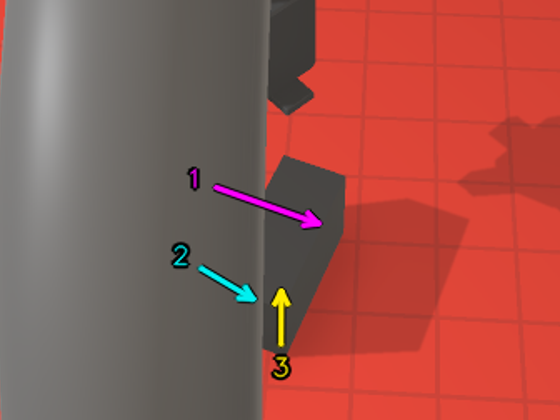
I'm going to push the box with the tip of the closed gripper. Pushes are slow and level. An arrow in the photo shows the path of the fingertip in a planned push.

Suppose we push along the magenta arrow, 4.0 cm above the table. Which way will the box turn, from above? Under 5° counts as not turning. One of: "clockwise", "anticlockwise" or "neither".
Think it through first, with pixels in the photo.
The push goes from (216, 187) to (318, 223).
In the photo, it goes mostly right.
The center of mass is at (284, 256).
The push's line passes above the center of mass.
Pushing right, above the center of mass, turns it clockwise.
Answer: clockwise
